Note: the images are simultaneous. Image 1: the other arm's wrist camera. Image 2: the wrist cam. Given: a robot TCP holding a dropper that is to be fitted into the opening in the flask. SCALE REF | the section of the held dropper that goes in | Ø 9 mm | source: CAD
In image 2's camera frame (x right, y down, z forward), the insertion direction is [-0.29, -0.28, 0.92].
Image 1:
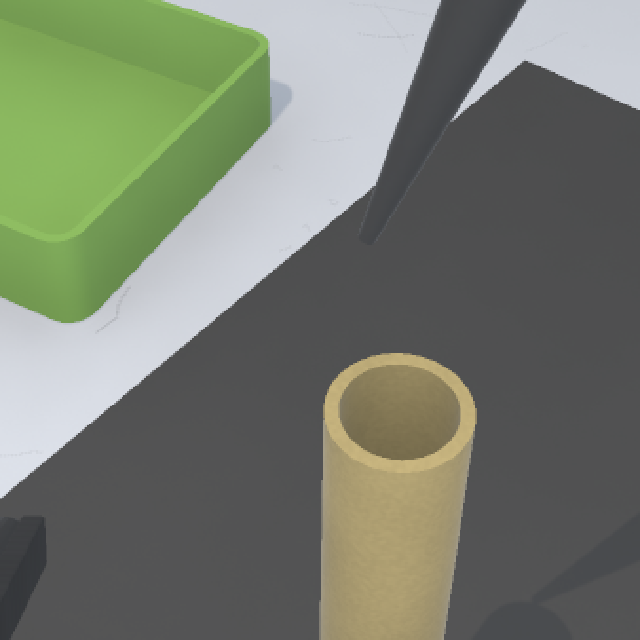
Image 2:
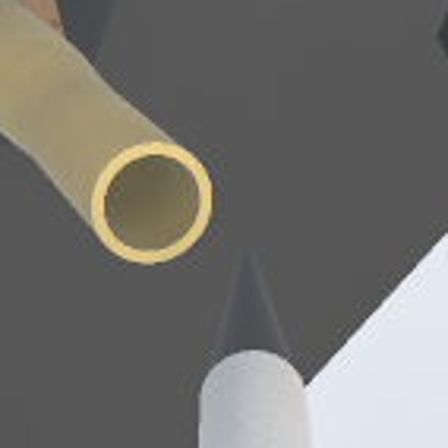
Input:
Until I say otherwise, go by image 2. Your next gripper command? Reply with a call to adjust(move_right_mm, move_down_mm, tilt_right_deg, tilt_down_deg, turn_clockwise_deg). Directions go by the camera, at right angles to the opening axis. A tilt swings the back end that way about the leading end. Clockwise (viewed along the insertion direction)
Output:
adjust(-4.5, 0.0, 18, 1, 0)
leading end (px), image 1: [366, 238]
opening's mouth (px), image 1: [399, 410]
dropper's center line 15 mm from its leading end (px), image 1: [425, 117]
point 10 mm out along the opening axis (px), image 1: [404, 348]
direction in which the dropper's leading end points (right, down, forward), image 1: [-0.33, 0.70, 0.63]
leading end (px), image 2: [247, 258]
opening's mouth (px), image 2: [152, 203]
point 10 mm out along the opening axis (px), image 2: [173, 224]
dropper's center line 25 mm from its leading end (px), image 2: [250, 327]
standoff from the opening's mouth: 26.0 mm
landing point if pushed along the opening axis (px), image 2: [184, 200]
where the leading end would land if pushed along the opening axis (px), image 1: [358, 413]
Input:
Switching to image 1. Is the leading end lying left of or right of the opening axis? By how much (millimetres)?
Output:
4.4 mm left
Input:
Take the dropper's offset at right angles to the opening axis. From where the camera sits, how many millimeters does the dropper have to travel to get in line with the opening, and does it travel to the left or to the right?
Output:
4.4 mm, to the right
